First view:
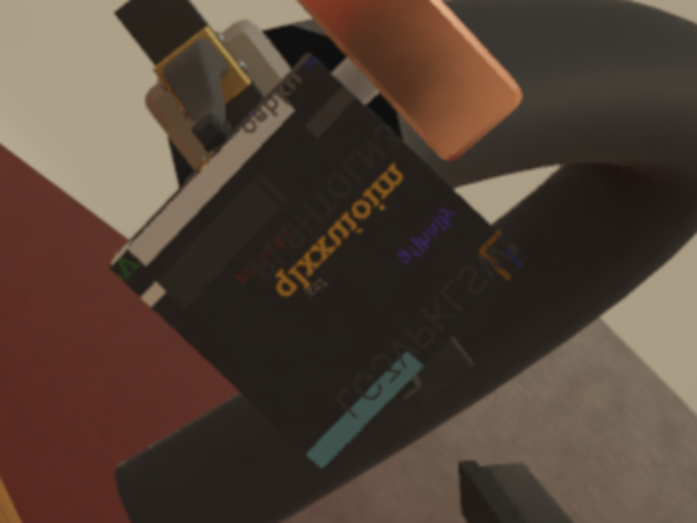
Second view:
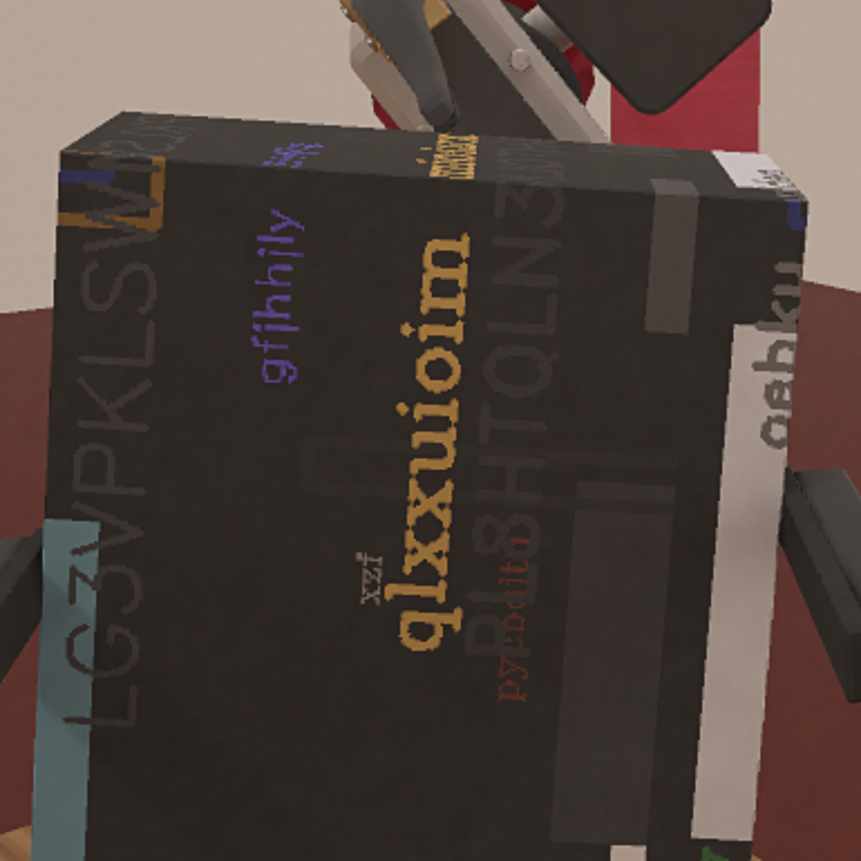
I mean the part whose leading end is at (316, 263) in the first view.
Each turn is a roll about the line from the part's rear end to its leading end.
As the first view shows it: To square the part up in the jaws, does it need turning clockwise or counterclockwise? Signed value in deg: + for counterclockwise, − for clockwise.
-9
